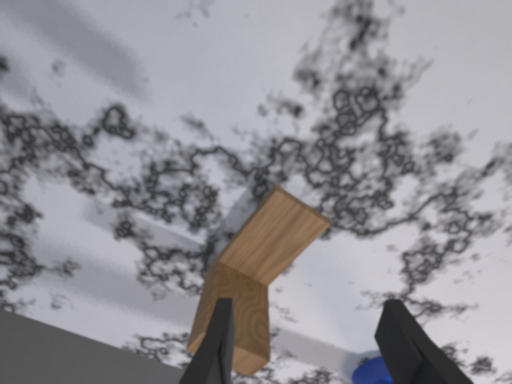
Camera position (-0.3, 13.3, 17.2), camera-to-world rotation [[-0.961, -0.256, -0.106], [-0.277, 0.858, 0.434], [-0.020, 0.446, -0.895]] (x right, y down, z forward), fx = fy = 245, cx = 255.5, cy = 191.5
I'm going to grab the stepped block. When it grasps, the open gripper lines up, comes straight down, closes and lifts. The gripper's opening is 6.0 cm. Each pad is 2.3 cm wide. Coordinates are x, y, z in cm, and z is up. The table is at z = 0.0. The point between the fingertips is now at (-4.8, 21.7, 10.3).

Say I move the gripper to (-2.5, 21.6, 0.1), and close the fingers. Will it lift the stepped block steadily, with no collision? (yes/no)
no

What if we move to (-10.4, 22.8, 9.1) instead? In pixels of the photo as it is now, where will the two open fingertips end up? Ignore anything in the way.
(338, 330) and (458, 332)

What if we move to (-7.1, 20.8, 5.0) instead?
(283, 236) and (383, 236)
